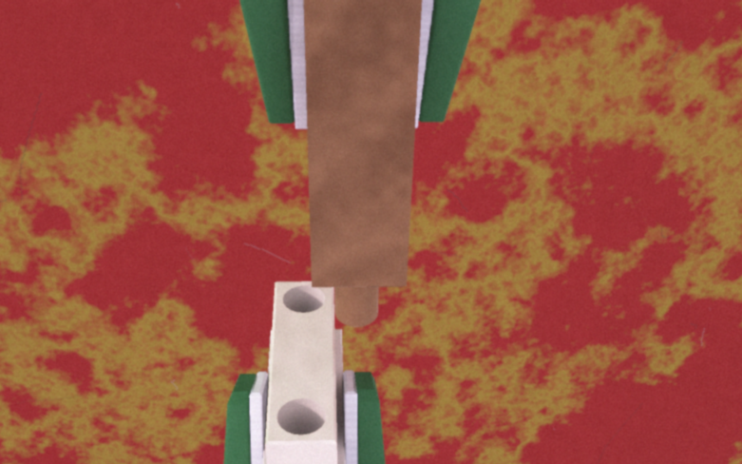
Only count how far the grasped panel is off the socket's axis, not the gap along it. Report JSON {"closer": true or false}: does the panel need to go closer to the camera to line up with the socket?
{"closer": true}
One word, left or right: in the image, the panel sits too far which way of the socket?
right
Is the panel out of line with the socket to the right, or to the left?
right
